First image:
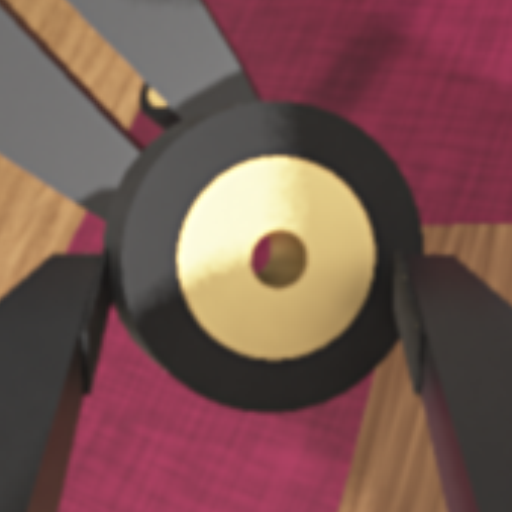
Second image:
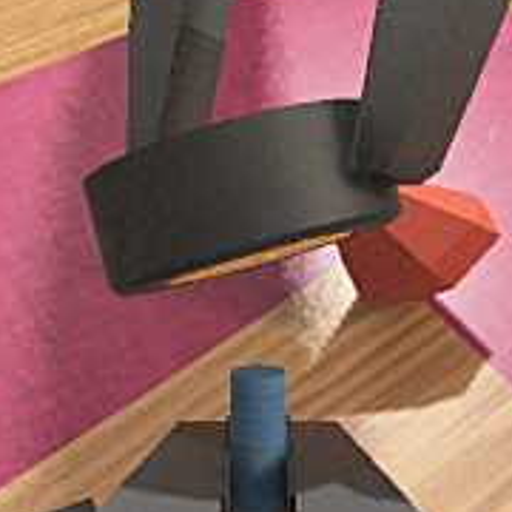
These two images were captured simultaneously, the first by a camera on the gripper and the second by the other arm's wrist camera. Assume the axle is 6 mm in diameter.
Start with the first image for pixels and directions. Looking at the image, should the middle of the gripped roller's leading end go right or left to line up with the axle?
left
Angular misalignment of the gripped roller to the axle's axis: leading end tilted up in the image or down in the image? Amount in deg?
3° down
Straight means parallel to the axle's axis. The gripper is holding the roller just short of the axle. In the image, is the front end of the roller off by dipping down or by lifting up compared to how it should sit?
down
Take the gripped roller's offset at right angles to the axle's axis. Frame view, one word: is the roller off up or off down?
down
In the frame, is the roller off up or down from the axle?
down
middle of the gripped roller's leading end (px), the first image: [245, 249]
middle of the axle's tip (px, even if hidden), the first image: [217, 204]
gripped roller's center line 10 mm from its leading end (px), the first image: [270, 256]
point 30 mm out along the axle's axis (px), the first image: [194, 234]
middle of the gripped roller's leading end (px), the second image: [259, 259]
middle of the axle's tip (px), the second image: [258, 371]
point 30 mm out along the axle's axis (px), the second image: [258, 89]
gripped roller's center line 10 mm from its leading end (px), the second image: [235, 172]
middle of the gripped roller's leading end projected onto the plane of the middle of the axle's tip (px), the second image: [259, 358]
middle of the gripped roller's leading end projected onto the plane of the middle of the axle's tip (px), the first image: [249, 237]
